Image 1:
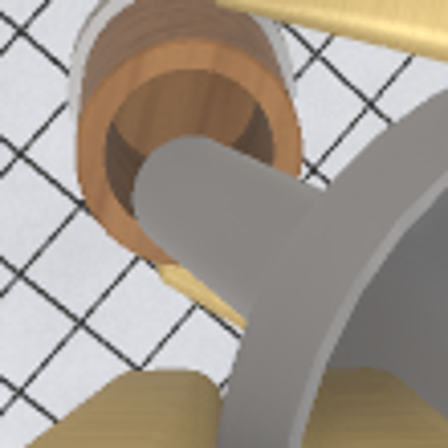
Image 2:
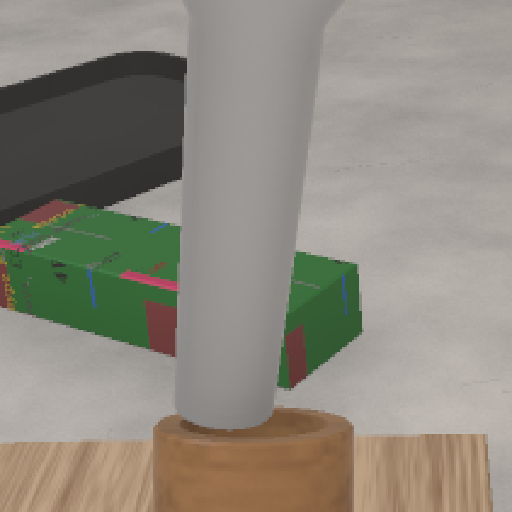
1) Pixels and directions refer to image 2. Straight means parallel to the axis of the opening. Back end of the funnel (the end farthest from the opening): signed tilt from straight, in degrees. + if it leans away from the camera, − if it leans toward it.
-18.1°
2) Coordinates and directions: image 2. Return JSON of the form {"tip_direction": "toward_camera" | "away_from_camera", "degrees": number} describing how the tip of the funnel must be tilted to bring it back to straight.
{"tip_direction": "toward_camera", "degrees": 18.1}
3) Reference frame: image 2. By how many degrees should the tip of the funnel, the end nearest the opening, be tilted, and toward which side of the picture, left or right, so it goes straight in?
4.7° to the right
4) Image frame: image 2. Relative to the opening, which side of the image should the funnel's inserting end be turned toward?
Right
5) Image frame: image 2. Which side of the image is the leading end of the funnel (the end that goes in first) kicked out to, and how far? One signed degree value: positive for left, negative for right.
4.7°
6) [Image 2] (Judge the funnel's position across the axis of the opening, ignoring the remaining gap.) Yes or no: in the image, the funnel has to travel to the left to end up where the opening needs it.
No
